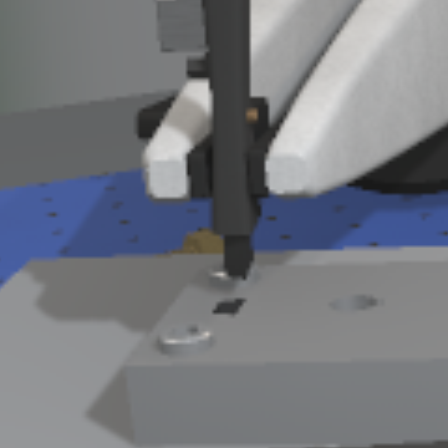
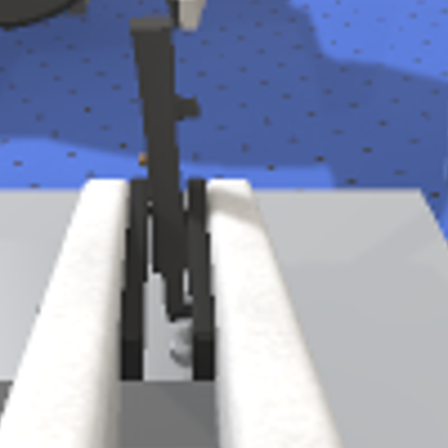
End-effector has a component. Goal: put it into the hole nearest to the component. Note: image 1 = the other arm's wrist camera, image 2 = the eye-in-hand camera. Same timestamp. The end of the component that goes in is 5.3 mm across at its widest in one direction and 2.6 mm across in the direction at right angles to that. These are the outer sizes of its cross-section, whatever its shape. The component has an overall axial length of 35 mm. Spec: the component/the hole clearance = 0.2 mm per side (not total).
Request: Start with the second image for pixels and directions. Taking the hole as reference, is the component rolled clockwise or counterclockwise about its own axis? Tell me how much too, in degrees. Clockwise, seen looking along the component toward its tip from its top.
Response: Can't tell exactly from this view: somewhere between 32.0° clockwise and 14.0° counterclockwise. I'd look again from closer, or from another side.

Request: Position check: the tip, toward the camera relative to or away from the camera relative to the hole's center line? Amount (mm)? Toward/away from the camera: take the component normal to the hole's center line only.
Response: Toward, 4 mm

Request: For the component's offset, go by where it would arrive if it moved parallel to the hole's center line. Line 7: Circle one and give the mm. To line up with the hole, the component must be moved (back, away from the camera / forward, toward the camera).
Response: Back, away from the camera, 4 mm

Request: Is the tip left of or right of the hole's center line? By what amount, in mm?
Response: Left, 1 mm

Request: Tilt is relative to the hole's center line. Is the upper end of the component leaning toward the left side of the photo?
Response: Yes

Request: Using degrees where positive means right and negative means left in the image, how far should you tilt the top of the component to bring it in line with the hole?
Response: 4.7°
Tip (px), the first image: (238, 270)
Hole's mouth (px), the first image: (228, 306)
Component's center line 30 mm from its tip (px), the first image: (227, 21)
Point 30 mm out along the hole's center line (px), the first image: (200, 49)
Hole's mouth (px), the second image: (180, 310)
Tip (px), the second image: (175, 304)
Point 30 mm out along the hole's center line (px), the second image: (180, 87)
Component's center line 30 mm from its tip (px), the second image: (154, 68)
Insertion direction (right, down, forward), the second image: [0.00, 0.96, 0.28]
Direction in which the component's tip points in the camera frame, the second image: [0.08, 0.98, 0.20]
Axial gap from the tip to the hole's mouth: 3 mm
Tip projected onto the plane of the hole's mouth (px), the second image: (175, 326)
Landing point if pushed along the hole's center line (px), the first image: (241, 295)

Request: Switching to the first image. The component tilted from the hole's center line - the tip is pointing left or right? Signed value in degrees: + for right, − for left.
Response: -3.1

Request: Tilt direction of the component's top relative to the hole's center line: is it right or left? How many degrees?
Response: Right, 3.1°

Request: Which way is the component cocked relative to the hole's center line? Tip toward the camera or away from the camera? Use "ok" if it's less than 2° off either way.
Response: Away

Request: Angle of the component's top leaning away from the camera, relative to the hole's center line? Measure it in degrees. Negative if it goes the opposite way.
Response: -6.1
